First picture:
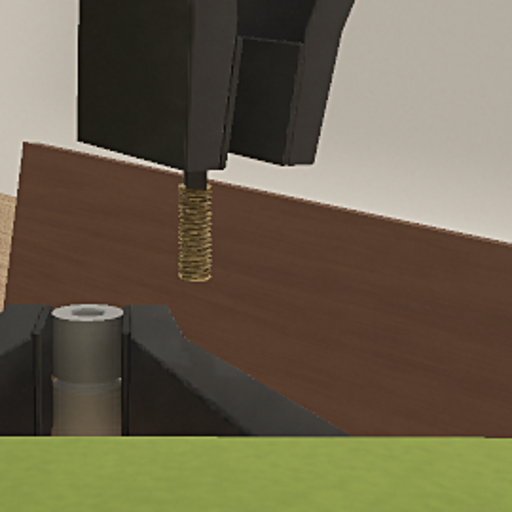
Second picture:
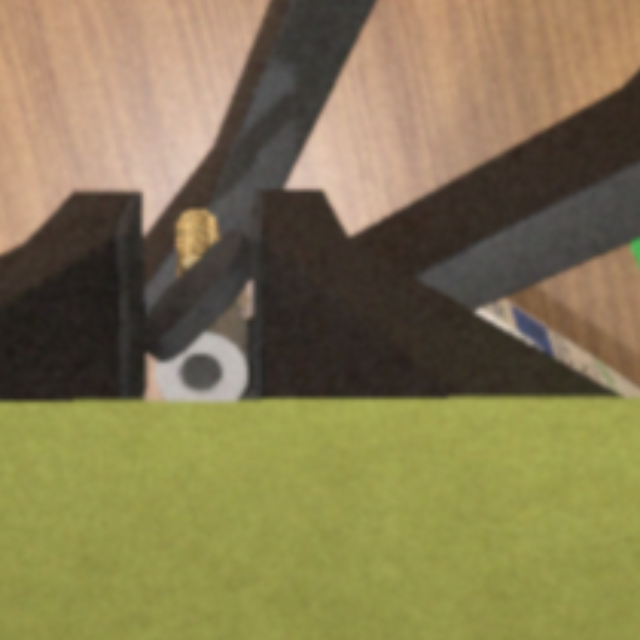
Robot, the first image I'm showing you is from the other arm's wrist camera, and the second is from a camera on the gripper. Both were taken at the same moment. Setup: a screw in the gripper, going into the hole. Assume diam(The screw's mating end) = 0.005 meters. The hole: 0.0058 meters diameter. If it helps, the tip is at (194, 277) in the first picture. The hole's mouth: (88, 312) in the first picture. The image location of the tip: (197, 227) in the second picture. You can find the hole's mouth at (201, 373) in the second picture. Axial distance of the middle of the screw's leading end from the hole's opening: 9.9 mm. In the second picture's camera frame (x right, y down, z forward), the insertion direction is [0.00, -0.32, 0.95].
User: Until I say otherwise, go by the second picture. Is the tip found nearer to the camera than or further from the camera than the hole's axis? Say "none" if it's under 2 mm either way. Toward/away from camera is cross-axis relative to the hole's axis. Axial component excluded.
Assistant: nearer

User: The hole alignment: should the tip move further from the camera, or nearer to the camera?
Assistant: further

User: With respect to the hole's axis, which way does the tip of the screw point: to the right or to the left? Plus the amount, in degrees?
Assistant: 3° left
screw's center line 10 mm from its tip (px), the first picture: (194, 212)
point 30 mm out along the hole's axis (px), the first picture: (87, 138)
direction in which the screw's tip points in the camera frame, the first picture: [0.01, 0.98, 0.19]
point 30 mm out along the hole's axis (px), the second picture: (189, 507)
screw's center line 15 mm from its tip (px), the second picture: (198, 278)
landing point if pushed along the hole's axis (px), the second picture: (201, 195)
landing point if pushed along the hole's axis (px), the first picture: (193, 342)

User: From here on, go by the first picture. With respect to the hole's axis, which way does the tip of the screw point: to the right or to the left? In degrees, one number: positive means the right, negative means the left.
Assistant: 1
